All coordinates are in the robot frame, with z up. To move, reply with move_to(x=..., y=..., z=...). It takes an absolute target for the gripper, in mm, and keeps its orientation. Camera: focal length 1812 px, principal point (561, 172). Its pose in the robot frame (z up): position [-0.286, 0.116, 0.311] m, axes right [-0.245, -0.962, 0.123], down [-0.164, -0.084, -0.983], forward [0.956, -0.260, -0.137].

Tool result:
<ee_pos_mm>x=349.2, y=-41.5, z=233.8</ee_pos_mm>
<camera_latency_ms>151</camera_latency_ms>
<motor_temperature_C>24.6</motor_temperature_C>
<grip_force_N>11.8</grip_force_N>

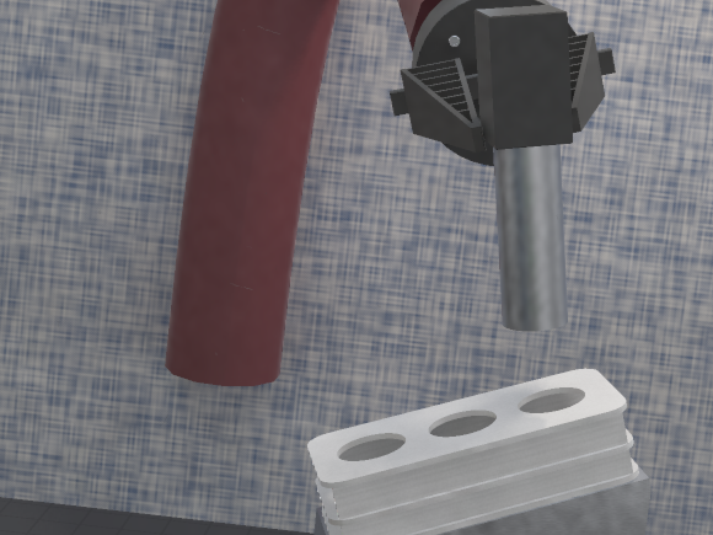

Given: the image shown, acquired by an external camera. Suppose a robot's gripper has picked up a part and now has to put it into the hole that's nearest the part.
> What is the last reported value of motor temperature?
24.6 C

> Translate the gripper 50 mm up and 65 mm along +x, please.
move_to(x=414.2, y=-41.5, z=283.8)
